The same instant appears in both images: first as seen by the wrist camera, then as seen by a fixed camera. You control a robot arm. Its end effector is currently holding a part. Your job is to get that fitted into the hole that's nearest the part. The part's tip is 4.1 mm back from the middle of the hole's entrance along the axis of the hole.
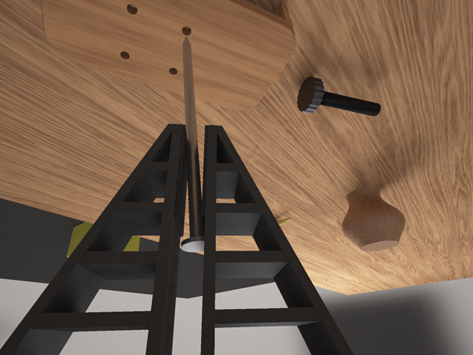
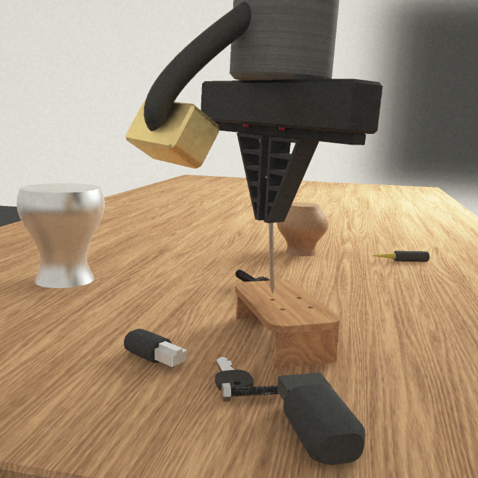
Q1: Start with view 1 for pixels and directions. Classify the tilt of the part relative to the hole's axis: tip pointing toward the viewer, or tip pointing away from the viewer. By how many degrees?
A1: Away, 2 deg

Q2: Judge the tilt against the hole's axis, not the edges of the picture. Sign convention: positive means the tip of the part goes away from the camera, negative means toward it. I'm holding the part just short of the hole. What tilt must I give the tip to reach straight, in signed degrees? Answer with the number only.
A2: -2

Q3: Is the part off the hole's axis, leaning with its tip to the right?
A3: No
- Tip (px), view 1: [186, 37]
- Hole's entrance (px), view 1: [186, 30]
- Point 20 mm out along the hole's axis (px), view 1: [184, 66]
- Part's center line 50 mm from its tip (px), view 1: [192, 146]
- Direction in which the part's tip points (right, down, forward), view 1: [-0.13, -0.84, 0.53]
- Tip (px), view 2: [272, 293]
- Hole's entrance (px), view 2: [272, 299]
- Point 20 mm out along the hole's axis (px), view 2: [273, 270]
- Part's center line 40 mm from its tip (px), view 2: [271, 233]
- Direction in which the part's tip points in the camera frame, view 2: [0.03, 0.98, 0.18]
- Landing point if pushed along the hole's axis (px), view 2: [272, 299]
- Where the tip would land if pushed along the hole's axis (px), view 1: [186, 30]
